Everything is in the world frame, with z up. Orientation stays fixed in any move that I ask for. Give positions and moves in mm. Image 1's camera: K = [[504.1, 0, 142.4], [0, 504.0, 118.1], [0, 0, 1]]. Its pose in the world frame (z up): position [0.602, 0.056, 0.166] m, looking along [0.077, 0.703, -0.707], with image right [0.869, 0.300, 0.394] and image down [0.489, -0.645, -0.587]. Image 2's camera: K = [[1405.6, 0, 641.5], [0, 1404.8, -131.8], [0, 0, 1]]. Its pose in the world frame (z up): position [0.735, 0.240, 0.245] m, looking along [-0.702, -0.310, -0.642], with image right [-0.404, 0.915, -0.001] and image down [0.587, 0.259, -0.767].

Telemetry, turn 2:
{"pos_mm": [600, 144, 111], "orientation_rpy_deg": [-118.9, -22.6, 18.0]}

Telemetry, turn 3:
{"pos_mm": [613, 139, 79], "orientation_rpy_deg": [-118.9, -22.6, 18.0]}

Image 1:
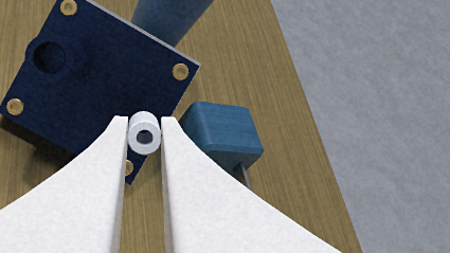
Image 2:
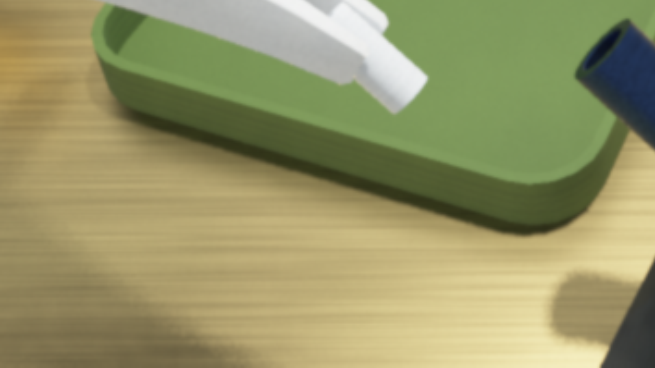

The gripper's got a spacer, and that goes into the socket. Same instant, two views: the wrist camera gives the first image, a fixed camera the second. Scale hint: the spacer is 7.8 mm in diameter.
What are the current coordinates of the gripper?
[613, 139, 79]
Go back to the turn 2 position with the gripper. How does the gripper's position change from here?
[-13, 5, 32]
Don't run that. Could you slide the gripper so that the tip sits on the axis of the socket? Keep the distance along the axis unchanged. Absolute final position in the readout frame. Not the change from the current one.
[580, 140, 80]
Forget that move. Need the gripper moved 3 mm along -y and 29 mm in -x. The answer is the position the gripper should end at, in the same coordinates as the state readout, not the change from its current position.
[584, 136, 79]
